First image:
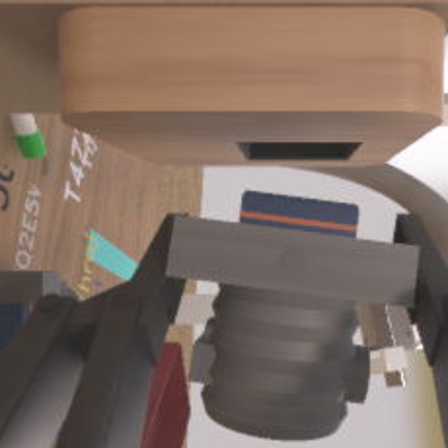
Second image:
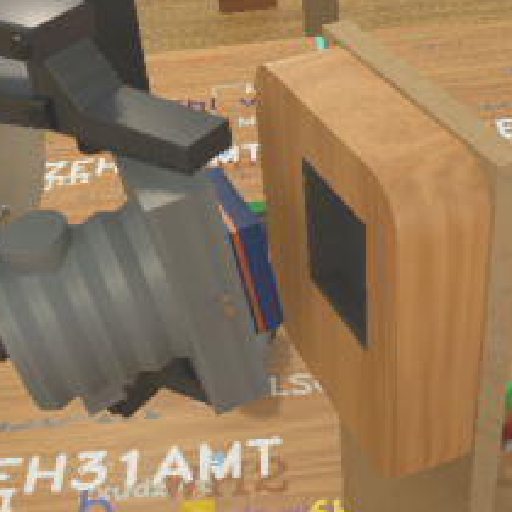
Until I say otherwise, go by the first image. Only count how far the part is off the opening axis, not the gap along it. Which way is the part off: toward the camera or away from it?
Toward the camera, 12.3 mm.
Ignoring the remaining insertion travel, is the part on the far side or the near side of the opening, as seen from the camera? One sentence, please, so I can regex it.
It is on the near side.
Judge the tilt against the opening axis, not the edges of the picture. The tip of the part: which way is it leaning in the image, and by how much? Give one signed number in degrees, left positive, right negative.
-7°
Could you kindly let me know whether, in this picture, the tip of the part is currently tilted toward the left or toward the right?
The tip is tilted toward the right.
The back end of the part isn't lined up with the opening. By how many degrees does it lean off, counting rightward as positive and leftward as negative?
-7°
